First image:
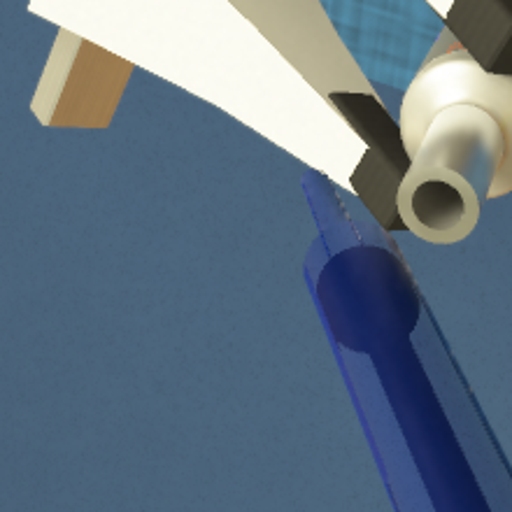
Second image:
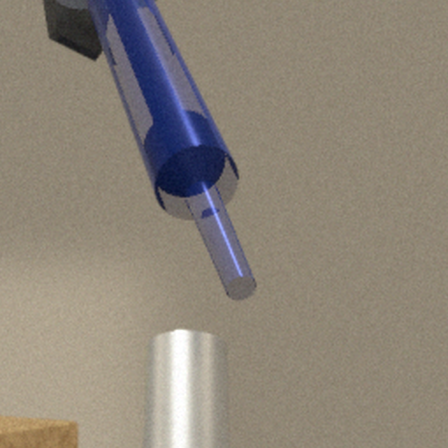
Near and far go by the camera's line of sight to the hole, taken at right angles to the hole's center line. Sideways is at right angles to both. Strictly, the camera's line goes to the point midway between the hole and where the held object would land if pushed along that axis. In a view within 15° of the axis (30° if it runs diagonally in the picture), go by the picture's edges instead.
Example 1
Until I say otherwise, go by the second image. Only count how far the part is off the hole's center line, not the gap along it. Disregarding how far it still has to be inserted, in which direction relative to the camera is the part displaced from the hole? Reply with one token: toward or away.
toward
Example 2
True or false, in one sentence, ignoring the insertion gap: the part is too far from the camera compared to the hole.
False, it is not too far from the camera.
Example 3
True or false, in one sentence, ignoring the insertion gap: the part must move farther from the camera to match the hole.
True, it must move farther from the camera.
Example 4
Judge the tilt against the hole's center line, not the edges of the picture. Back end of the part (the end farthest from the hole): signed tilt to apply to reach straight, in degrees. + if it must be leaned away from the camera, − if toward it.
-23°
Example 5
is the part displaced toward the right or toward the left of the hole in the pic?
toward the right
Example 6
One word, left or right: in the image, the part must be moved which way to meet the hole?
left
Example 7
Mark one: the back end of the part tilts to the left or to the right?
left
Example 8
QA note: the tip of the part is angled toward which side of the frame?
Right
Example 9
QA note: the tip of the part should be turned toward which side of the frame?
Left
